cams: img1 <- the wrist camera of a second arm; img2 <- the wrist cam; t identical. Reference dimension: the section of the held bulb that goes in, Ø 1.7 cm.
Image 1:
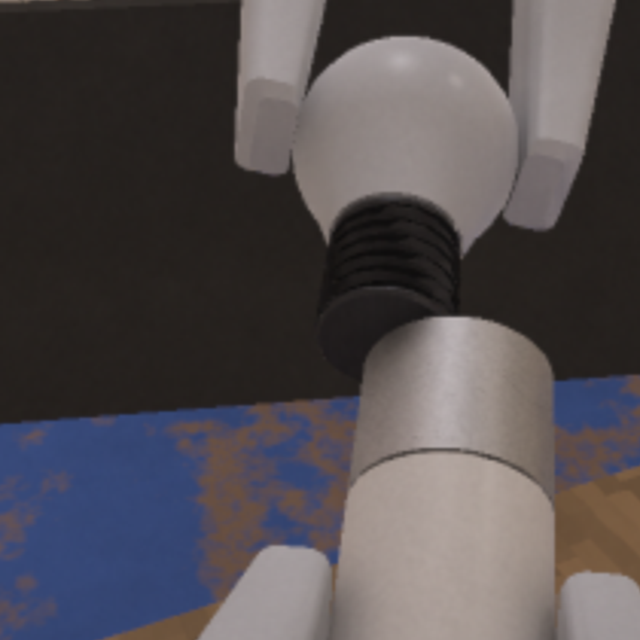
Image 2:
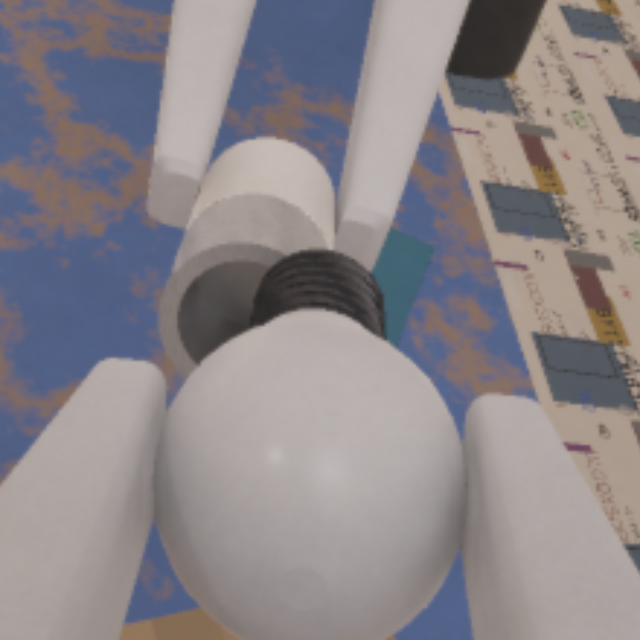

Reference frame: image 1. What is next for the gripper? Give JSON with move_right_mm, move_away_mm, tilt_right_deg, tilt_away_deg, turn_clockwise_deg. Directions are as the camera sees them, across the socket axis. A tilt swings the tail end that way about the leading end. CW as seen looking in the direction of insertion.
{"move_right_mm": 8.9, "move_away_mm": 5.1, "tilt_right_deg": 1, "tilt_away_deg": -2, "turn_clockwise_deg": 0}
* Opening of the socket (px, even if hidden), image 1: [457, 380]
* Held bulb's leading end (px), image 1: [384, 341]
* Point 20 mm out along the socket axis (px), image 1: [465, 260]
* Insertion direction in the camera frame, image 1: [-0.10, 0.67, -0.74]
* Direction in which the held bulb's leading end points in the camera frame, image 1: [-0.09, 0.63, -0.77]
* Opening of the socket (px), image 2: [243, 323]
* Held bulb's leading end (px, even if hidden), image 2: [318, 305]
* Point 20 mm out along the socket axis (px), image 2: [228, 402]
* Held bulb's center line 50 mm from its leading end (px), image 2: [303, 575]
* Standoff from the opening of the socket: 0.5 mm
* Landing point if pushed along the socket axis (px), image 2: [318, 304]
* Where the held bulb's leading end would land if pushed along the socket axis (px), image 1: [384, 345]

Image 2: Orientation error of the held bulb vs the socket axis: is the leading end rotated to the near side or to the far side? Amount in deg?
Near side, 3 degrees

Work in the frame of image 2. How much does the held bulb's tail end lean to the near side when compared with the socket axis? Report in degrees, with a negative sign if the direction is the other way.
-3
